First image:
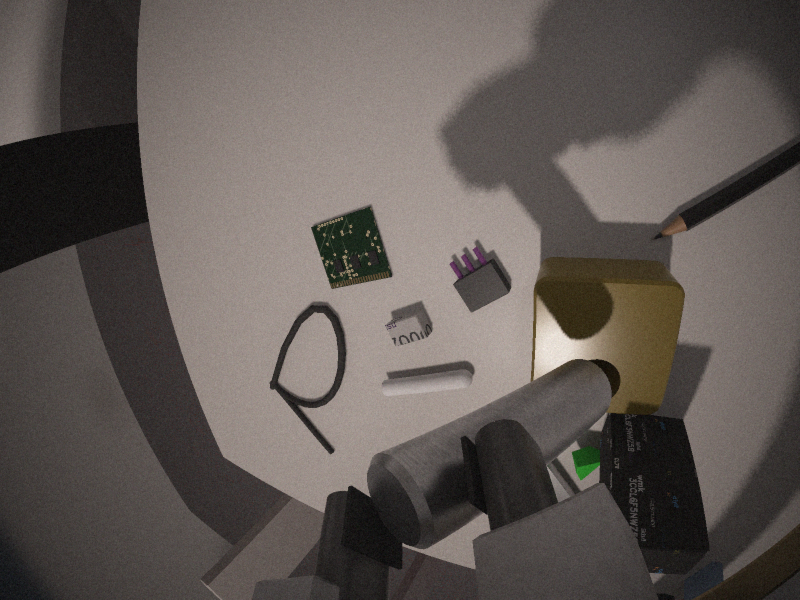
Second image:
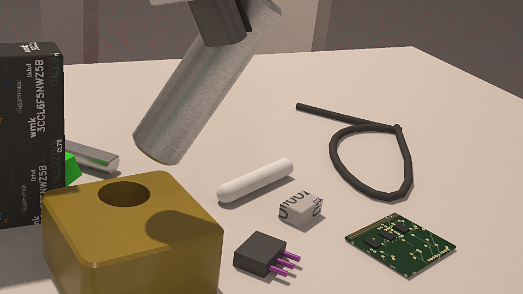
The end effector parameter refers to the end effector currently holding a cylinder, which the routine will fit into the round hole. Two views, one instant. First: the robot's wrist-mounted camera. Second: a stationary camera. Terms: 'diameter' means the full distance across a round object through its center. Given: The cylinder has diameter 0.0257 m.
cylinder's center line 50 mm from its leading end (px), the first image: (502, 445)

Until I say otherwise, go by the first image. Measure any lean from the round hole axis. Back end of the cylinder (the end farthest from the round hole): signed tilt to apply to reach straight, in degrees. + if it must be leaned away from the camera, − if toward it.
14.3°

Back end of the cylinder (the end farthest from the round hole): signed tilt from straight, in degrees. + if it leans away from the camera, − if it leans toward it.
-14.3°
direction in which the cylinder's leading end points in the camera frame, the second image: [-0.57, 0.78, 0.24]
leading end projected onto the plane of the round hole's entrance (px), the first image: (583, 351)
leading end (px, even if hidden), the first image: (583, 389)

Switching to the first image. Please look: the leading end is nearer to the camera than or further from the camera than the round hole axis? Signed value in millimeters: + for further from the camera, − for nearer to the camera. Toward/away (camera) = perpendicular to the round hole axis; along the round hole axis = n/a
-17.3

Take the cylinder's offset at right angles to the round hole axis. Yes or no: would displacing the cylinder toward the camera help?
No
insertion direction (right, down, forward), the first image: [0.44, -0.35, 0.83]
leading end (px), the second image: (153, 151)
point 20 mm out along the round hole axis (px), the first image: (595, 408)
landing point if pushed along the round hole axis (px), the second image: (151, 206)

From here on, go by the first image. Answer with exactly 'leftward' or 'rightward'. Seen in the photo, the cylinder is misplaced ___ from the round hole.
leftward

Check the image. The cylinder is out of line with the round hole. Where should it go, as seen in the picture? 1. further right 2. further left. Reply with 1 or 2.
1
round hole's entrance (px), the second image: (124, 193)

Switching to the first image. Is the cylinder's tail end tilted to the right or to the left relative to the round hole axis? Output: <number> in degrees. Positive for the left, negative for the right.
26.3

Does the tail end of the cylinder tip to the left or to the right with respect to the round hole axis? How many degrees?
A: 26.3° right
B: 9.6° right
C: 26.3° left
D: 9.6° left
C
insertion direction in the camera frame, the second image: [-0.11, 0.90, 0.43]
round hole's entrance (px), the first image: (594, 382)
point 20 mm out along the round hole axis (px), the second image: (125, 158)
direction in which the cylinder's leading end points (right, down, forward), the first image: [0.82, -0.14, 0.55]
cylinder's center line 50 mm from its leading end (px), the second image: (212, 64)
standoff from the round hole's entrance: 30.5 mm
